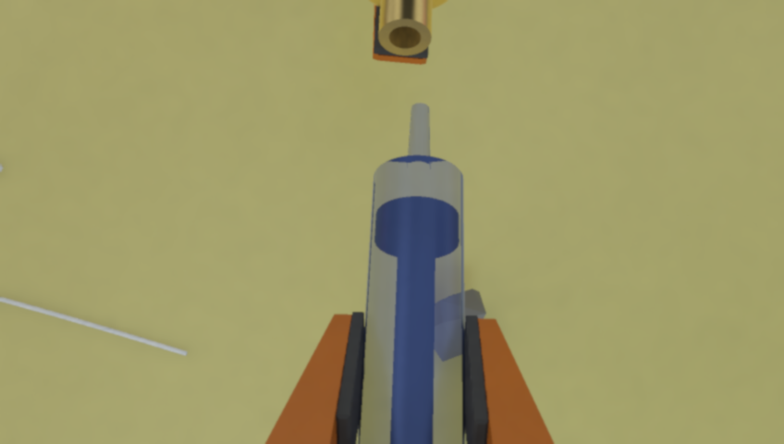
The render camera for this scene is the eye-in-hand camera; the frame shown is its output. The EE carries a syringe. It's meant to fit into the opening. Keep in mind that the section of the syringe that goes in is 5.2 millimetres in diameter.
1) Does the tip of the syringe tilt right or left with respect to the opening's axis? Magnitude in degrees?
0.0°

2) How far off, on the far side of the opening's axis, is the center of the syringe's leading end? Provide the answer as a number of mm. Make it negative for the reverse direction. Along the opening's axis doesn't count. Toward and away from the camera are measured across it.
0.1
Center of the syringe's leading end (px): (420, 108)
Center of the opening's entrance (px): (404, 37)
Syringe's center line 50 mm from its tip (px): (414, 315)
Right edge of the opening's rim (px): (421, 38)
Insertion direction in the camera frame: [0.04, -0.88, 0.47]
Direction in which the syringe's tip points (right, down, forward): [0.04, -0.88, 0.47]
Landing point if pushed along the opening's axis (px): (422, 38)
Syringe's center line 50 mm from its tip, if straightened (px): (414, 315)
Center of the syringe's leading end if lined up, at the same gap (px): (402, 107)
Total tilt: 0.0°
